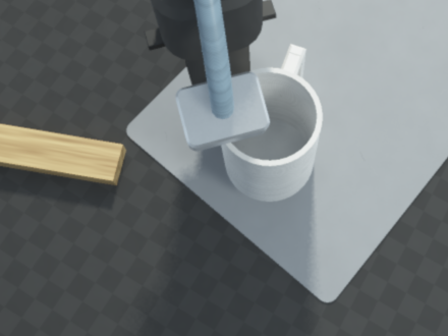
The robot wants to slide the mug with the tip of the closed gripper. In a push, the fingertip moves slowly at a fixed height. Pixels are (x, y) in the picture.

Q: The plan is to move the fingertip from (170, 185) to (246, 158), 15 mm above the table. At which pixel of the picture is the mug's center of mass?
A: (272, 133)

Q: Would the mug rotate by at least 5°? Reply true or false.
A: false
